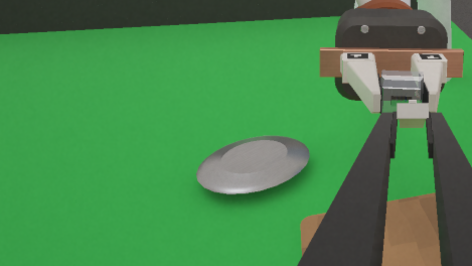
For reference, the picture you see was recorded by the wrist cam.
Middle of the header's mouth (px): [401, 101]
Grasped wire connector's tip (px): [411, 121]
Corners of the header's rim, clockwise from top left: [390, 95], [411, 96], [411, 107], [390, 106]
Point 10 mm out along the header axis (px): [400, 109]
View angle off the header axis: 20°
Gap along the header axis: 2.42 cm
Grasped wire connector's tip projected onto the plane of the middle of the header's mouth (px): [411, 100]

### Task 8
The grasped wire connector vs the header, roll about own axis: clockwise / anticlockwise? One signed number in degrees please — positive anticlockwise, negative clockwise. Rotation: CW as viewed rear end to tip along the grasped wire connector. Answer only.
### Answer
2

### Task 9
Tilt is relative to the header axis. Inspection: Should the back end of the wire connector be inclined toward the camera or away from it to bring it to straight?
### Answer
The back end should be inclined 30° away from the camera.

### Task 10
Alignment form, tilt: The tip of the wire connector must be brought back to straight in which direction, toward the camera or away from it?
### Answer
The tip must be brought back 30° toward the camera.

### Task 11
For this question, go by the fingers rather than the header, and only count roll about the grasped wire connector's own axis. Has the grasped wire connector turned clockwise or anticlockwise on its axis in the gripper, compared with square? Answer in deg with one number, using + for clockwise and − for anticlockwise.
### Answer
0

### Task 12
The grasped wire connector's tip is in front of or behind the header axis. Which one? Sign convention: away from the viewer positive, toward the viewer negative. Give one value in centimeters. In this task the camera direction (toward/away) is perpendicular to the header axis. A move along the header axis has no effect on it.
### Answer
-0.05
